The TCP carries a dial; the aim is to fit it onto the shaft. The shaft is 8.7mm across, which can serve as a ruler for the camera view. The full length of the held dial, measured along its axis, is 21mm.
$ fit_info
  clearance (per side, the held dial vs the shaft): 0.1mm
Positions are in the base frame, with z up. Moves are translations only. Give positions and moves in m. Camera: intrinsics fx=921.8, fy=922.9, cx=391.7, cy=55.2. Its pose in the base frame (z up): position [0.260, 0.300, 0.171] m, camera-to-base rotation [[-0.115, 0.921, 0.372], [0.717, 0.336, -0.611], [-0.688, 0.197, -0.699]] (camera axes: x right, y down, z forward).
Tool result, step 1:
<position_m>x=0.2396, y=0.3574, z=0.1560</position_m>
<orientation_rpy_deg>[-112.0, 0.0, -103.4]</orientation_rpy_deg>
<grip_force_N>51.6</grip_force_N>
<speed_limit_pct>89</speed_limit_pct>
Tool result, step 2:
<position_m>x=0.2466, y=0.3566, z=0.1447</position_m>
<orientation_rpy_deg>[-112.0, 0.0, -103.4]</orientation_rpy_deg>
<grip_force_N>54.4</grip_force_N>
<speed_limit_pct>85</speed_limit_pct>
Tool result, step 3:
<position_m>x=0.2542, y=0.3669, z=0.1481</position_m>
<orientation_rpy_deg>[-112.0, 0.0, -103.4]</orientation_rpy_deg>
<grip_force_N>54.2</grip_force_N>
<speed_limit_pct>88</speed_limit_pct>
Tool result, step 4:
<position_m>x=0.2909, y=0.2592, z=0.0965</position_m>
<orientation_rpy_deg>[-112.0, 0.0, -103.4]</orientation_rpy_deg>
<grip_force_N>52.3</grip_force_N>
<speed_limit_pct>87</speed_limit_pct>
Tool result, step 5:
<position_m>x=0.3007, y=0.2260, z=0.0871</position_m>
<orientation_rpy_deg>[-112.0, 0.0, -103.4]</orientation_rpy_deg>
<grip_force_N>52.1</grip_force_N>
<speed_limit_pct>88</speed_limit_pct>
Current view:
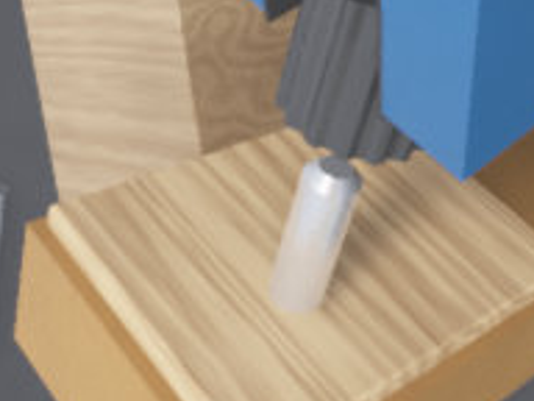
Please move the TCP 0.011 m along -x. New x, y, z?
x=0.2897, y=0.2260, z=0.0871
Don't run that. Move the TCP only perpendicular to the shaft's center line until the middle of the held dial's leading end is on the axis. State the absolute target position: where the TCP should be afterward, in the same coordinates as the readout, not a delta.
x=0.3007, y=0.2260, z=0.0871
